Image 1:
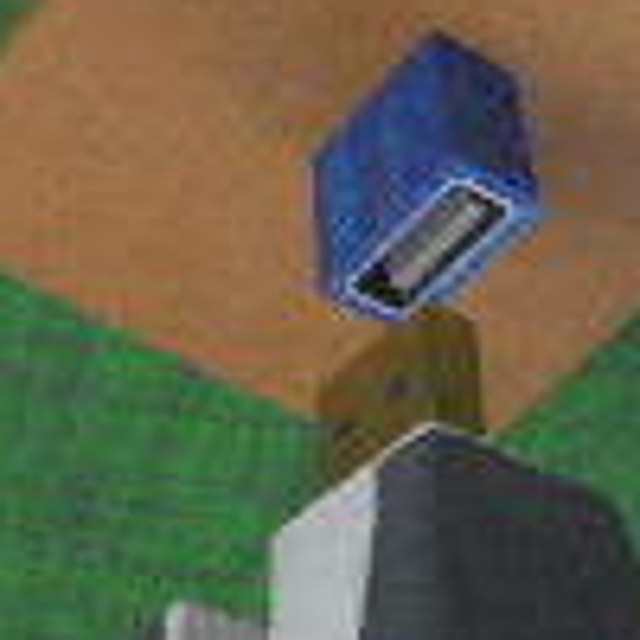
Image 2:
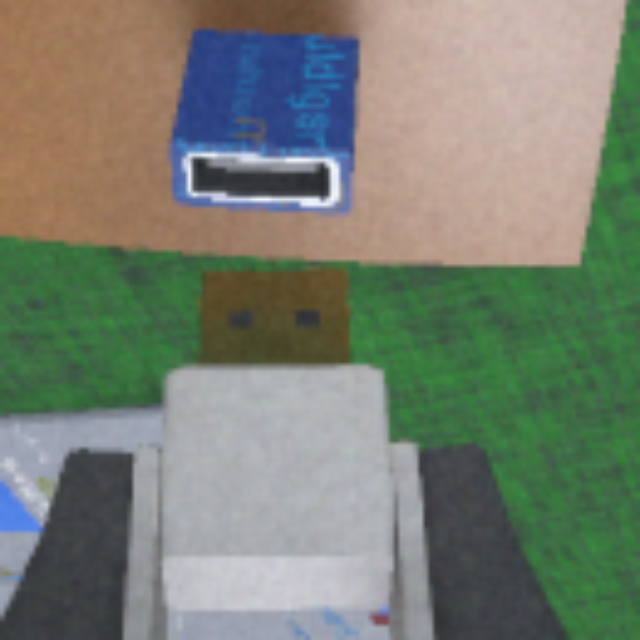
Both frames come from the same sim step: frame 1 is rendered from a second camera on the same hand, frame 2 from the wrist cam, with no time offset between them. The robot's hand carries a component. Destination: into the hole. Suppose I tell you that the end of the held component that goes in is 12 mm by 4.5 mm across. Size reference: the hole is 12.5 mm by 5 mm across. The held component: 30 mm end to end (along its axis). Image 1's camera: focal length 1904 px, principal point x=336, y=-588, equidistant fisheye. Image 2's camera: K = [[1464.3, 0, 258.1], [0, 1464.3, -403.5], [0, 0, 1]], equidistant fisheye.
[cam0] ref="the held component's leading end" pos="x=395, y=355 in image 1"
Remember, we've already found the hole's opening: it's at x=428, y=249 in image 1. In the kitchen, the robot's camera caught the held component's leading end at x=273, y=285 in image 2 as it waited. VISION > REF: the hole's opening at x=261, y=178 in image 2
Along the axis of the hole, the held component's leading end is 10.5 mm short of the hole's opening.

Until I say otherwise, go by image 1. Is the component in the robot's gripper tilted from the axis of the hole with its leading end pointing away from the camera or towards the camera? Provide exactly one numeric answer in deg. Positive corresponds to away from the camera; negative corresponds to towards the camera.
-5

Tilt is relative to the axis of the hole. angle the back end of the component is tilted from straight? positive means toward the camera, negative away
-5°
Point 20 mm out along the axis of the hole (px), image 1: x=453, y=454
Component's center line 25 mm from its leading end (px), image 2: x=277, y=532
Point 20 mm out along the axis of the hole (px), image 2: x=238, y=355
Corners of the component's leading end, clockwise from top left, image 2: x=201, y=268, x=345, y=266, x=344, y=300, x=203, y=302
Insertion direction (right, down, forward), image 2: [0.09, -0.40, 0.91]
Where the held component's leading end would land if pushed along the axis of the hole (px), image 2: x=283, y=196
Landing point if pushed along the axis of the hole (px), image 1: x=386, y=253
